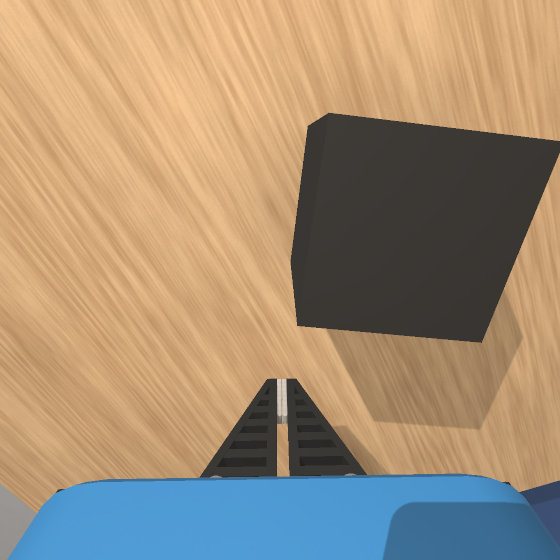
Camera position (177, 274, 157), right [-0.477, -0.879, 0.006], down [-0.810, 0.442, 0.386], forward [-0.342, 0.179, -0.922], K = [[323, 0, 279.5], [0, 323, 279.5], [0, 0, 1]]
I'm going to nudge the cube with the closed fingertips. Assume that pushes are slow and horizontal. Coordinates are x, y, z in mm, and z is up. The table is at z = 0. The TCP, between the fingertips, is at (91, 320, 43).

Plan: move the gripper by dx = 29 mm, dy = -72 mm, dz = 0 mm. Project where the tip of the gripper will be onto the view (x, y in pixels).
(415, 253)

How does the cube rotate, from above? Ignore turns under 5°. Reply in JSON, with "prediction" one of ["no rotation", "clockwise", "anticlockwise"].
{"prediction": "anticlockwise"}

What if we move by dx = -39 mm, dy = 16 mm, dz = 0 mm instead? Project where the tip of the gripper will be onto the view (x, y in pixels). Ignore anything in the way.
(290, 451)

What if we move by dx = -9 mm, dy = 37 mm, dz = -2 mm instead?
(223, 422)

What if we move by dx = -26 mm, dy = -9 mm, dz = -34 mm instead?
(316, 367)

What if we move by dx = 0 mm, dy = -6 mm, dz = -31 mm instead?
(290, 338)

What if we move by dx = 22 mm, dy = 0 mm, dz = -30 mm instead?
(260, 313)

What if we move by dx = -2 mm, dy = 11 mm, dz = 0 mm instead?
(262, 396)

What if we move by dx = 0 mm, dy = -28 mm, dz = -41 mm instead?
(325, 312)
